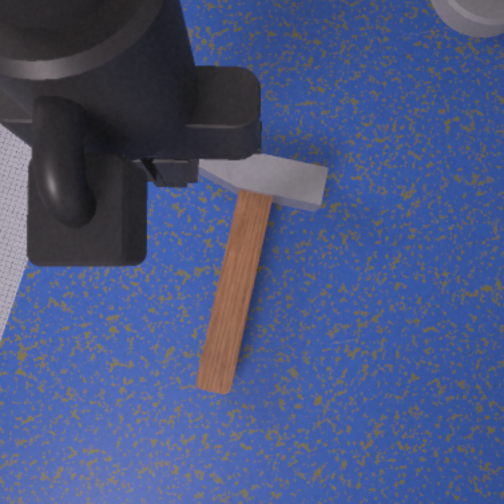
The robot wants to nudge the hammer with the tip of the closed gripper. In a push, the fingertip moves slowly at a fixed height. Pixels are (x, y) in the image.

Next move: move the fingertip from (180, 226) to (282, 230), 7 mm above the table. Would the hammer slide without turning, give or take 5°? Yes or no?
No
